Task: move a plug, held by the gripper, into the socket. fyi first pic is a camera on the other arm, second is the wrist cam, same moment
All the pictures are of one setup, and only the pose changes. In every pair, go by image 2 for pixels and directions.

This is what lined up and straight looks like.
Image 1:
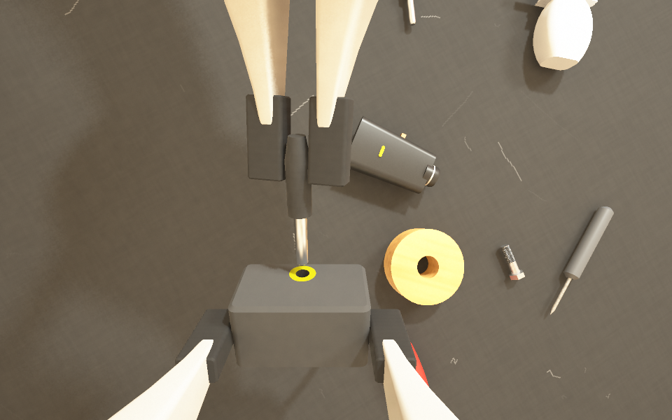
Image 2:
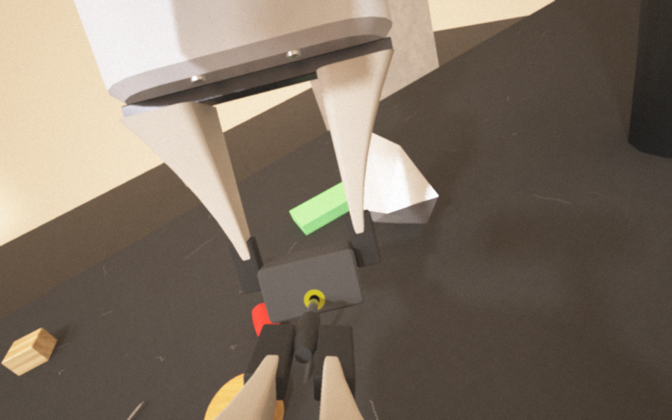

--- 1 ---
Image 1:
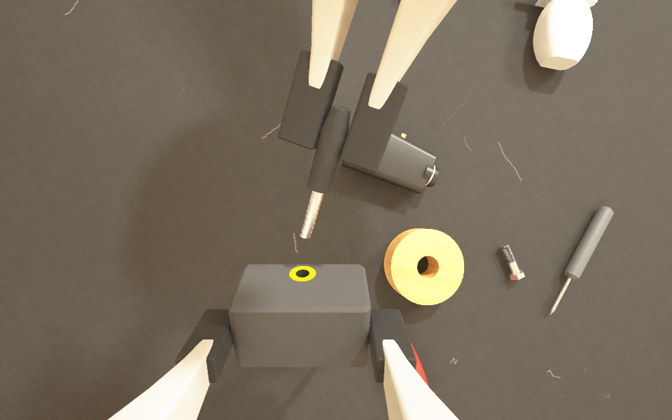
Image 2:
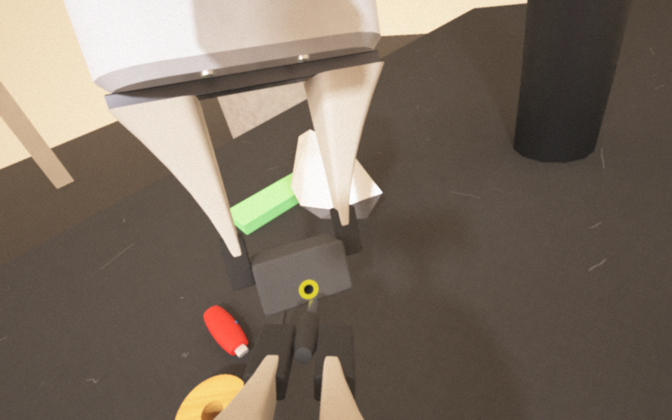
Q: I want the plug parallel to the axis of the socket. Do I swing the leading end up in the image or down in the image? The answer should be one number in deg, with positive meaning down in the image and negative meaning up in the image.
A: 0
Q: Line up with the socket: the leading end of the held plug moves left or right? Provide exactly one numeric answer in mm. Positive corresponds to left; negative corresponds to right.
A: -1
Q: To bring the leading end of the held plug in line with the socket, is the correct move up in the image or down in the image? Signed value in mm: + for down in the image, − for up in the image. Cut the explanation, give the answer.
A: -2
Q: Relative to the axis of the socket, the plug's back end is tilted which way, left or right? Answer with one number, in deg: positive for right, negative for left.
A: -16
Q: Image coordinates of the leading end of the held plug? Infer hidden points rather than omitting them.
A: [313, 303]
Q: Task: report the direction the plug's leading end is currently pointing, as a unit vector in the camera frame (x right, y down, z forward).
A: [0.02, -0.09, 1.00]

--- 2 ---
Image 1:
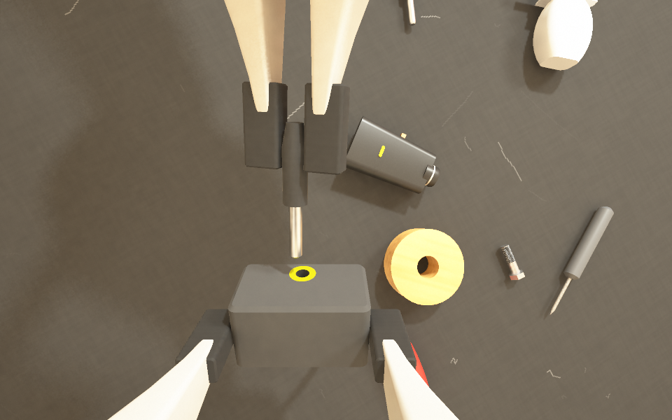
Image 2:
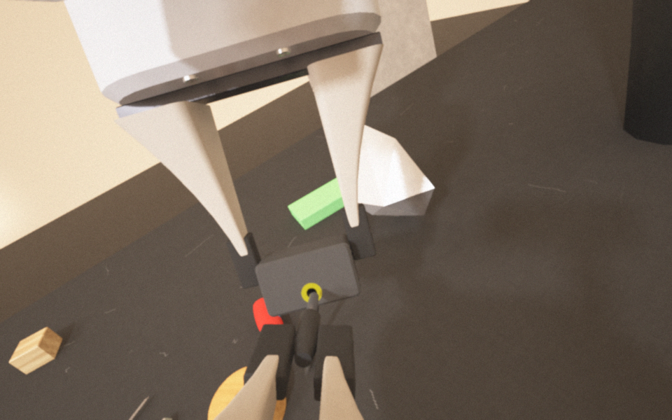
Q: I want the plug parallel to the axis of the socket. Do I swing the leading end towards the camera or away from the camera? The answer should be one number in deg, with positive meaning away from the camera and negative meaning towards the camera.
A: 5
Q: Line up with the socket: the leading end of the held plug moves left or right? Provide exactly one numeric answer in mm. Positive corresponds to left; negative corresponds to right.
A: 1
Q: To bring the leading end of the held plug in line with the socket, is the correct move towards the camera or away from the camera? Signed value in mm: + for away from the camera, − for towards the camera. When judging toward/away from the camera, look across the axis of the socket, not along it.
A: 2
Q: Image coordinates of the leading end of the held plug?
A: [314, 296]
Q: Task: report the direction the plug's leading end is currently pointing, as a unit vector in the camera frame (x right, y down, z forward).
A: [0.03, -0.20, 0.98]

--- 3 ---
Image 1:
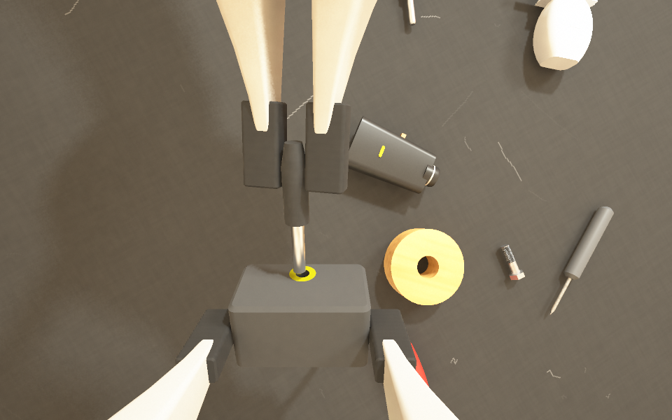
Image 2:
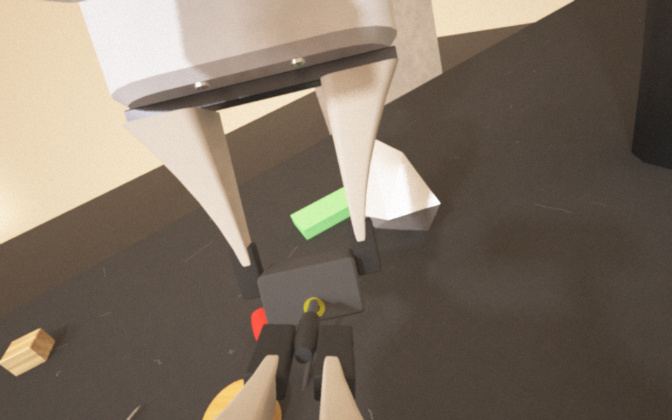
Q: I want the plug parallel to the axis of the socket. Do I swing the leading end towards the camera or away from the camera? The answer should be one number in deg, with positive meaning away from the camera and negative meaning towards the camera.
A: 0
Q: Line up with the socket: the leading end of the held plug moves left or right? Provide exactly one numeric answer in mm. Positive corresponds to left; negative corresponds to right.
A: -1
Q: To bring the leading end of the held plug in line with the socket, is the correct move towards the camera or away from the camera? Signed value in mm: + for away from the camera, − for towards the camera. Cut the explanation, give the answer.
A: 3
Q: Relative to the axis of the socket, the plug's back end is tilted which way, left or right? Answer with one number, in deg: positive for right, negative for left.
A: 0
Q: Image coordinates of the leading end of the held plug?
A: [313, 303]
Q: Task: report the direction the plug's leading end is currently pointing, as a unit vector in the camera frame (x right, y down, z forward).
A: [0.02, -0.09, 1.00]

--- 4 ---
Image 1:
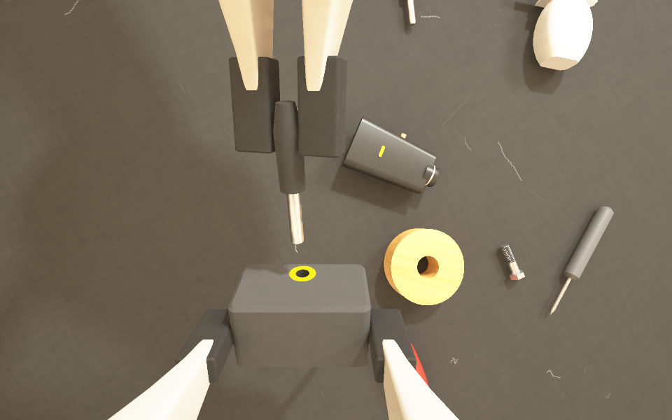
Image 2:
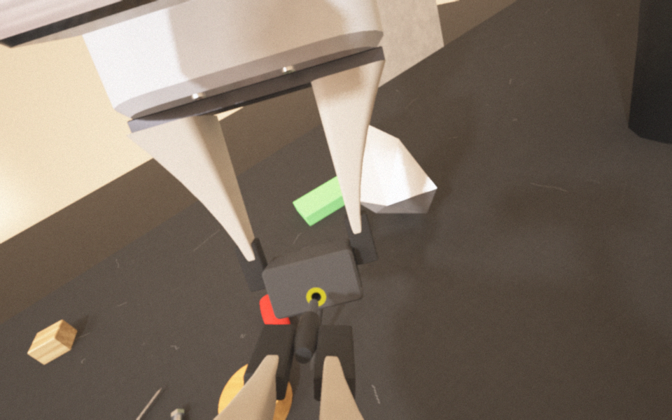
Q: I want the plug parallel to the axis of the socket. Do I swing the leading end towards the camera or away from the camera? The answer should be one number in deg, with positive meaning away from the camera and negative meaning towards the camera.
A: -3
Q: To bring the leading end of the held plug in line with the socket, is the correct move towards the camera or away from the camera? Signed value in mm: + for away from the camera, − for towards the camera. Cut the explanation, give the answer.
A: 3
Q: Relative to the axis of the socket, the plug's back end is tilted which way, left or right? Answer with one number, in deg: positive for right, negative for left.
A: 0
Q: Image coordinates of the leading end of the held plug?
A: [313, 303]
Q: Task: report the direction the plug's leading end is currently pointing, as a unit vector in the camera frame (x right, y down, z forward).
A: [0.02, -0.09, 1.00]
